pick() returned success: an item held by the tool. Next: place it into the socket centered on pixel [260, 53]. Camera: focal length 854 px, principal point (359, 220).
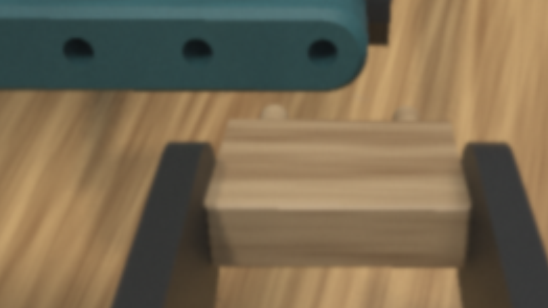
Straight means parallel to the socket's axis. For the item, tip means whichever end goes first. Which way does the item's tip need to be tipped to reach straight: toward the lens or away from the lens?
Toward the lens, by 5.1°.
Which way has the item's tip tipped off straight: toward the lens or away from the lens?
Away from the lens, by 5.1°.
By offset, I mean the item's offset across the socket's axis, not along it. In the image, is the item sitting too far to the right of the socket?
Yes
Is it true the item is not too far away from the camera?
No
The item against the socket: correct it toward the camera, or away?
toward the camera
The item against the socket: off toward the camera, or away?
away
